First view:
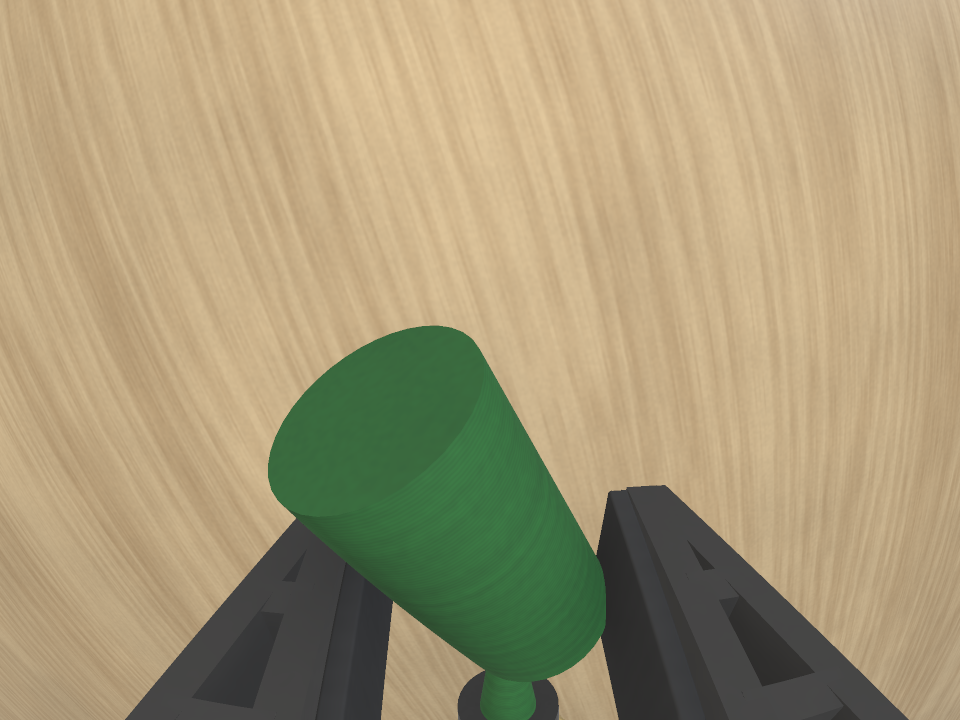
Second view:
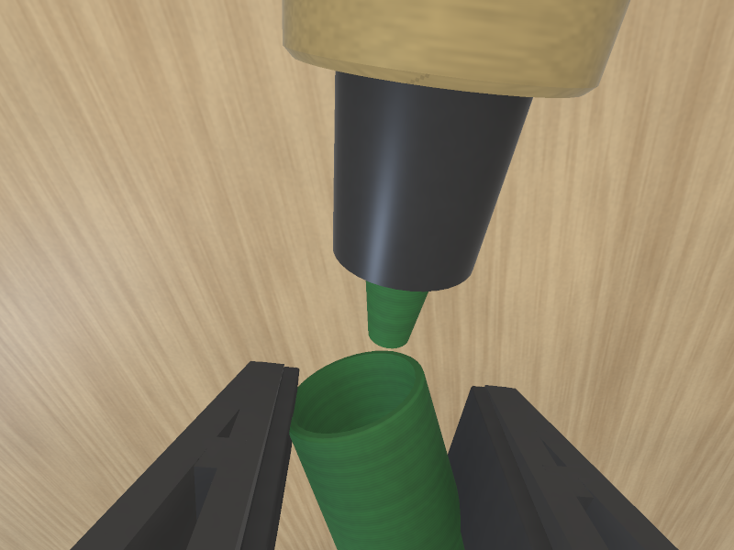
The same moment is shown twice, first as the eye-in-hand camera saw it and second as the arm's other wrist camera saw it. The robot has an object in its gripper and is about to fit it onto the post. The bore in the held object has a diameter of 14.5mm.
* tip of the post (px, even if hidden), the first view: [506, 658]
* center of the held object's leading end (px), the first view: [533, 608]
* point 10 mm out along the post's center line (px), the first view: [504, 599]
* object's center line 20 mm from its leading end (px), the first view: [444, 505]
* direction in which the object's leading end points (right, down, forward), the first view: [0.41, 0.72, 0.56]
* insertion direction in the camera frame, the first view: [0.05, 0.93, 0.36]
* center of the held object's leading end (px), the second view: [352, 388]
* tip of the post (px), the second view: [388, 334]
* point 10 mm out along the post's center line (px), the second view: [377, 400]
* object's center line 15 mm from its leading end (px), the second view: [388, 490]
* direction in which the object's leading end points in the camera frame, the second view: [-0.28, -0.92, -0.28]
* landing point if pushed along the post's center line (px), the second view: [359, 331]
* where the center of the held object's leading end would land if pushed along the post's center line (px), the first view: [533, 656]
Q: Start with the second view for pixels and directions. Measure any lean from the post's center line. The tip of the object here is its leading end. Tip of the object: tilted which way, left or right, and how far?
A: 23.8° to the left
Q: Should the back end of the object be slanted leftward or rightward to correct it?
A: It should be slanted leftward.
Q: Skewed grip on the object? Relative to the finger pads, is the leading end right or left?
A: left
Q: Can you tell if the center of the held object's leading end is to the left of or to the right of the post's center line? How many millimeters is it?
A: 3.0 mm left
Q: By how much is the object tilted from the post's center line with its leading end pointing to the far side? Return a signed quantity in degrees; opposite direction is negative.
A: 13.2
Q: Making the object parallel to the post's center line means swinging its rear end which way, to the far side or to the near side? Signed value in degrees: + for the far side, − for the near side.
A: 13.2
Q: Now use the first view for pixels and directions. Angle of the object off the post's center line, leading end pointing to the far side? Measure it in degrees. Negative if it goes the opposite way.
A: 17.7
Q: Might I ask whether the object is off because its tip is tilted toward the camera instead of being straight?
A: No
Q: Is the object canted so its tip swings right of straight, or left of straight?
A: Right
